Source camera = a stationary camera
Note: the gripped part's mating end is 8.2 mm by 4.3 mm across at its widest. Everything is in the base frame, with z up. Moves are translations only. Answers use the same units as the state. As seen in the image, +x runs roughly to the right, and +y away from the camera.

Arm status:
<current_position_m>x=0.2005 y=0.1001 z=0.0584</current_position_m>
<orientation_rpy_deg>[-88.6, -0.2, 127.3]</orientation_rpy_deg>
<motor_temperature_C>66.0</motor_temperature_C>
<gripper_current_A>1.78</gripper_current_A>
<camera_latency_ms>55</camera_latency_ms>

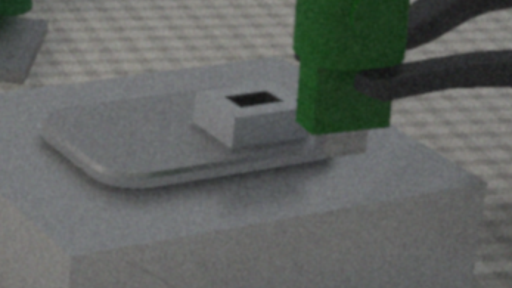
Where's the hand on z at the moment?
0.0584 m
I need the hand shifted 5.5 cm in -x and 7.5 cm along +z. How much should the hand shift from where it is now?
x=-0.0550 y=0.0000 z=0.0750
